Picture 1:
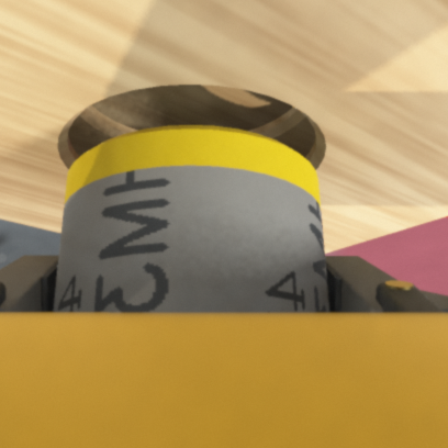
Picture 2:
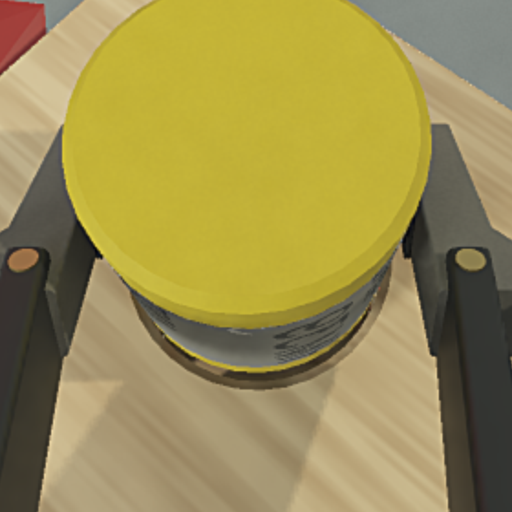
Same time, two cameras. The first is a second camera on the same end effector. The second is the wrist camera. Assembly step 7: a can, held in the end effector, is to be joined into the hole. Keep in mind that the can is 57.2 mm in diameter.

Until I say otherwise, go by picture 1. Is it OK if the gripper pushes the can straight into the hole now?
Yes. It's lined up and straight, so guide it straight in.
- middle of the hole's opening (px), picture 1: (192, 157)
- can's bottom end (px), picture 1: (193, 181)
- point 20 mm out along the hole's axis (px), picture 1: (191, 238)
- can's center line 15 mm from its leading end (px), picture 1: (192, 243)
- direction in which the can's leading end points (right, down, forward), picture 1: [0.00, -0.91, 0.41]
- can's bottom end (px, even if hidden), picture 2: (257, 239)
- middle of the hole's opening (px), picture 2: (259, 246)
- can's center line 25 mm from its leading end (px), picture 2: (254, 203)
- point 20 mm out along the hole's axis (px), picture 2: (256, 220)
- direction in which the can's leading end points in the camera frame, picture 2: [0.00, 0.48, 0.88]
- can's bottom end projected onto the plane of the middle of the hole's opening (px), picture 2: (258, 246)
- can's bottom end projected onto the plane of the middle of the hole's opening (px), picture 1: (193, 157)
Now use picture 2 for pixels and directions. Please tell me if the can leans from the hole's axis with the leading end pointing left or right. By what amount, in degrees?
0°
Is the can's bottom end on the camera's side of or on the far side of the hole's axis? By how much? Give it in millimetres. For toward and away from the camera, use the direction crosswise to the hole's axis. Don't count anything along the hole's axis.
0.0 mm
